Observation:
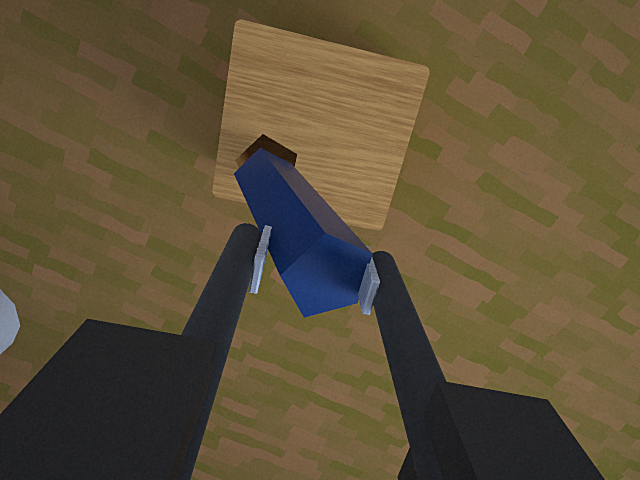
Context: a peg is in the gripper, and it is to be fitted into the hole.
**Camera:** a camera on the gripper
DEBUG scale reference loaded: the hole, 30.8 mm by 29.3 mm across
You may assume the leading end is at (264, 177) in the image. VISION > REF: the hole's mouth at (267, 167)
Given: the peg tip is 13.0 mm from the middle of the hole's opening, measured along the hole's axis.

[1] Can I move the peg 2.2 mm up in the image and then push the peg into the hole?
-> No. Swing the peg's back end 17 deg left and 5 deg up in the image, pivoting on its leading end. Then make that move, and guide it straight in.

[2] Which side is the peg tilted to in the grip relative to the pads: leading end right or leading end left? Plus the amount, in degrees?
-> 18 deg left
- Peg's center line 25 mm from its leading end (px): (276, 196)
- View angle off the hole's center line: 14 deg
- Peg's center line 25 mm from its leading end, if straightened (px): (257, 192)
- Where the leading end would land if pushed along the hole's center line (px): (267, 171)
